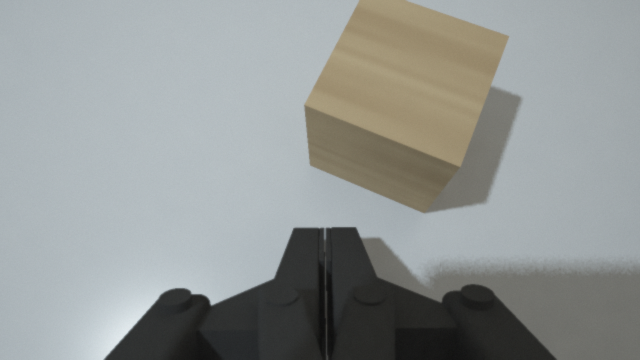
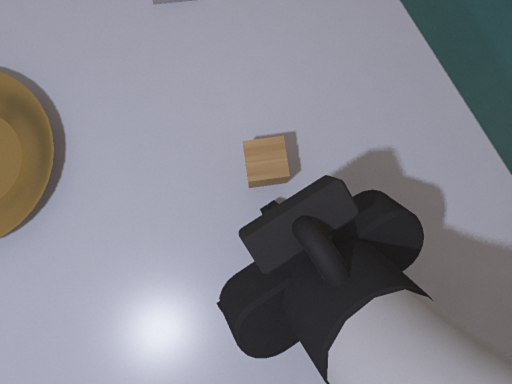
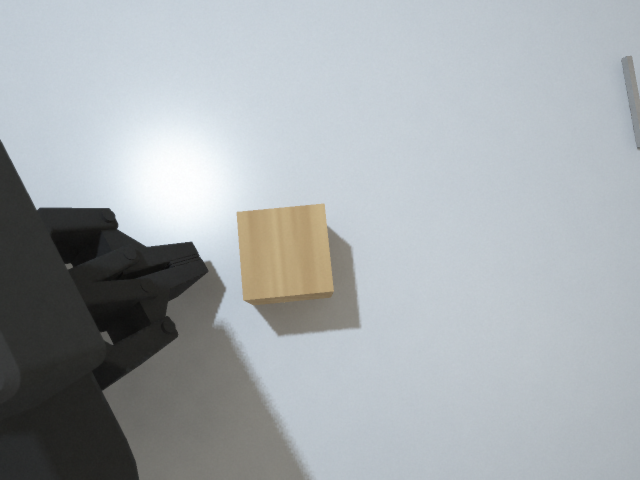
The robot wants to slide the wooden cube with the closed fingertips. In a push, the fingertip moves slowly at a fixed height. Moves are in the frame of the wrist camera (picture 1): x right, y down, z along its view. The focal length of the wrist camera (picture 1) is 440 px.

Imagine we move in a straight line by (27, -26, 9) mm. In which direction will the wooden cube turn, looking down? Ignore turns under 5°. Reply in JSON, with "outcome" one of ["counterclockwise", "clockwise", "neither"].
{"outcome": "counterclockwise"}
